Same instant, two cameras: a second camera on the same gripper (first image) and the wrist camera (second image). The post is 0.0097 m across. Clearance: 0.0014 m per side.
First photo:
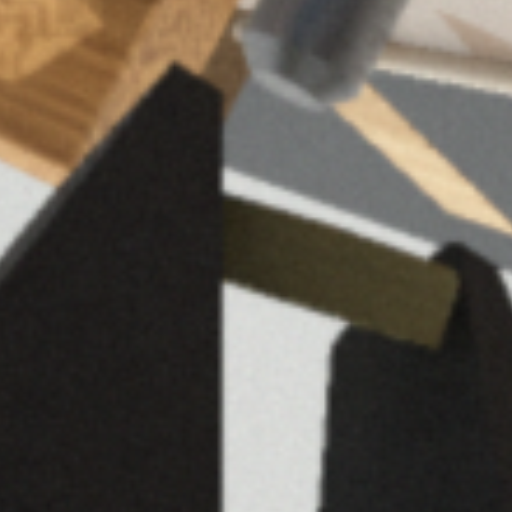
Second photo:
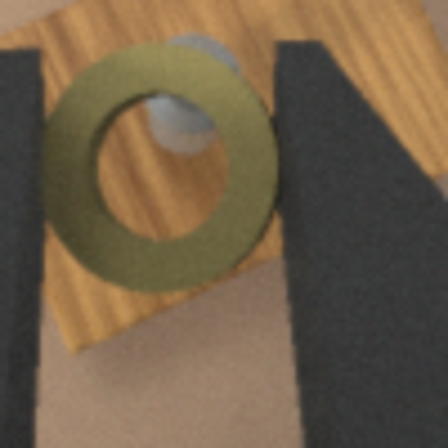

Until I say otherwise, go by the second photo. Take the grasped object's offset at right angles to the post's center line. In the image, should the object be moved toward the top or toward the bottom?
Top

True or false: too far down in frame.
True

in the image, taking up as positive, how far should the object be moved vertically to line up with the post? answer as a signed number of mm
+8.5 mm

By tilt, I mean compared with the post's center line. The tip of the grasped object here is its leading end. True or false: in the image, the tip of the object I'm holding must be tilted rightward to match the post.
False

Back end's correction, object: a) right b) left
a

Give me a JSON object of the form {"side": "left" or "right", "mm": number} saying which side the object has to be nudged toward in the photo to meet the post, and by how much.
{"side": "right", "mm": 2.6}

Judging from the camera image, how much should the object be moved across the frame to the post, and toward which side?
2.6 mm toward the right

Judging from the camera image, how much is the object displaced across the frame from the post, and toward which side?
2.6 mm toward the left
